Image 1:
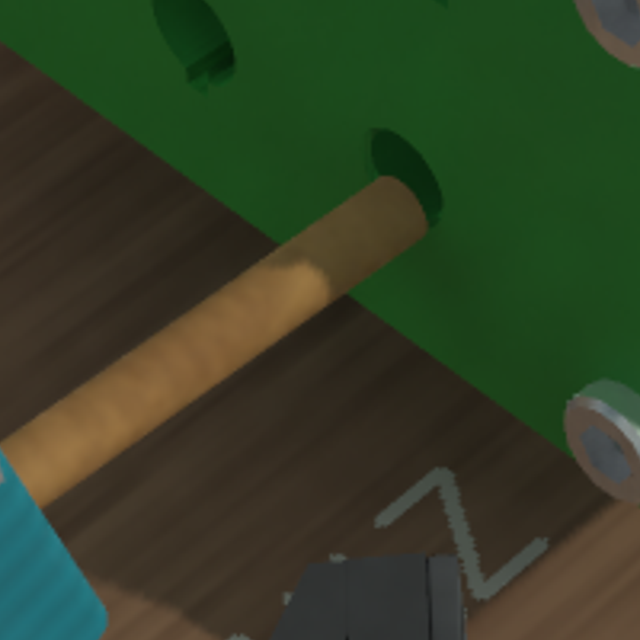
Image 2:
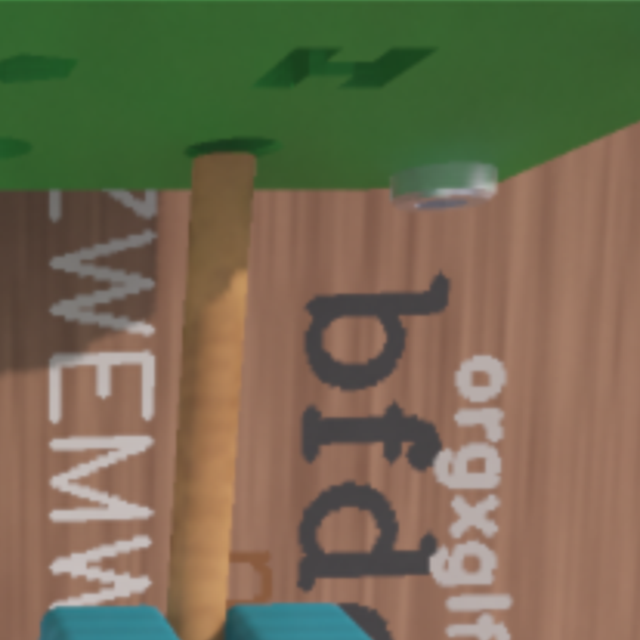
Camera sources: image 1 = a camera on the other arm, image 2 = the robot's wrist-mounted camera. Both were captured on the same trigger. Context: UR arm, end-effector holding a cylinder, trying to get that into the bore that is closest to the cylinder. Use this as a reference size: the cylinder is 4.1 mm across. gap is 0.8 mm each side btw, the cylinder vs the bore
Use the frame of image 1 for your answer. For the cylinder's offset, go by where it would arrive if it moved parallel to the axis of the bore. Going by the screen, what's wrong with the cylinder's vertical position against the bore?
It's low
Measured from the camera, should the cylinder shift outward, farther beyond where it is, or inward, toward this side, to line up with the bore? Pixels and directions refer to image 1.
Inward
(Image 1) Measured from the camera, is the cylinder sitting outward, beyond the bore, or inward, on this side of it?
Outward
